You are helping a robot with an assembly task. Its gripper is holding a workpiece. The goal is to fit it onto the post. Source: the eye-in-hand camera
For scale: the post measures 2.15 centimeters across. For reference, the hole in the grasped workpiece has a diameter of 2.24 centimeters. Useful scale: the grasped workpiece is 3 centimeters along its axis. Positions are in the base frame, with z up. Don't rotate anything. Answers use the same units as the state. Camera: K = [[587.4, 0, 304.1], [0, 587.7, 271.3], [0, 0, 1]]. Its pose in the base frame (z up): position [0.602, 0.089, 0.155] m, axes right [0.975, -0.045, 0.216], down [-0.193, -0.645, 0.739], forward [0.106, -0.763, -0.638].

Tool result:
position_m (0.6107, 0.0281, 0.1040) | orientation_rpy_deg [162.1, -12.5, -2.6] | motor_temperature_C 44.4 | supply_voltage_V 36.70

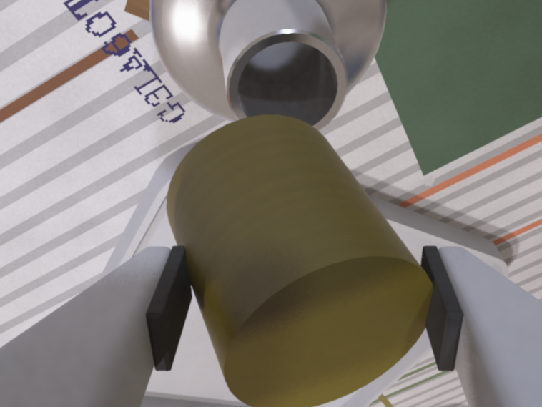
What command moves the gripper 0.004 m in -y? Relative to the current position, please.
(0.0000, -0.0040, 0.0000)

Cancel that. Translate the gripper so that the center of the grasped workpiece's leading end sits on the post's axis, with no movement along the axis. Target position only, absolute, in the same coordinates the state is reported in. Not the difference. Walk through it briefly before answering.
Now at (0.6107, 0.0281, 0.1040)
Move by (0.0084, 0.0036, 0.0004)
x: 0.6107 + 0.0084 = 0.6191
y: 0.0281 + 0.0036 = 0.0317
z: 0.1040 + 0.0004 = 0.1044
Final answer: (0.6191, 0.0317, 0.1044)
